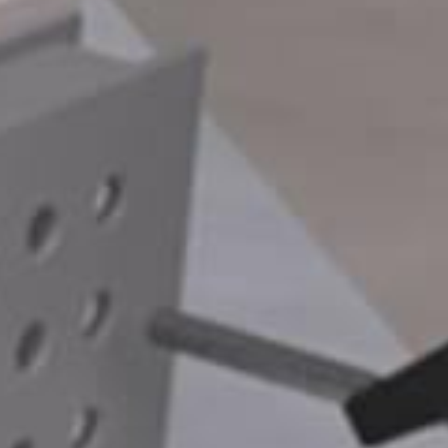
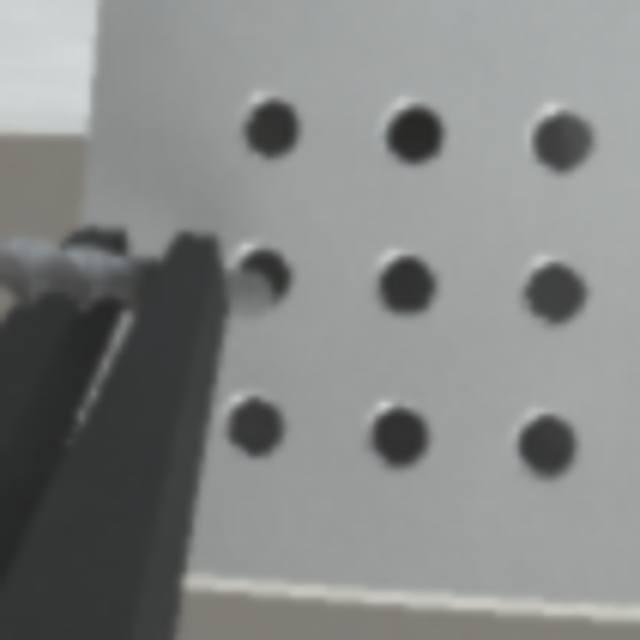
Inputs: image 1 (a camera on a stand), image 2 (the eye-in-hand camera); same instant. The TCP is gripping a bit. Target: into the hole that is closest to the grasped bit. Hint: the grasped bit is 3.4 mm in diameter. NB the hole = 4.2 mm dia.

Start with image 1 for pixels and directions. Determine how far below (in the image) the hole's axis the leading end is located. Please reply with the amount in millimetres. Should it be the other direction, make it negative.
-0.9
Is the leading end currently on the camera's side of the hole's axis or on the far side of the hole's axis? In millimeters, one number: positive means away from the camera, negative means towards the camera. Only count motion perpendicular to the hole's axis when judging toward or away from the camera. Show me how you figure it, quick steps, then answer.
Image 1: leading end at x=154, y=324, hole at x=99, y=317
Image 2: leading end at x=251, y=296, hole at x=259, y=276
Let g be the gap along the axis, d the offset away from image 1's camera, and s the offset downward in image 1
s ≈ -0.9 mm
In image 1 it looks 4.6 mm out along the axis: 0.88 g + 0.47 d = 4.6
In image 2 it looks 0.4 mm out along the axis: 0.26 g + 0.91 d - 0.32 s = 0.4
Solving: g = 6.1 mm, d = -1.6 mm
Answer: -1.6
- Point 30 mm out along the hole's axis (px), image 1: x=407, y=416
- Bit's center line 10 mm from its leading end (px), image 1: x=256, y=356
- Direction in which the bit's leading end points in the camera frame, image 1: [-0.79, -0.23, 0.57]
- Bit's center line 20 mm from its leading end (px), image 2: x=162, y=287
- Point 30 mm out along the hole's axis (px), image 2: x=125, y=258
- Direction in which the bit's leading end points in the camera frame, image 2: [0.00, 0.08, 1.00]
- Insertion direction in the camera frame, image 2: [0.00, 0.08, 1.00]
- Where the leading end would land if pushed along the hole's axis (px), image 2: x=273, y=298
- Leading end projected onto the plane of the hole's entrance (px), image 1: x=94, y=304
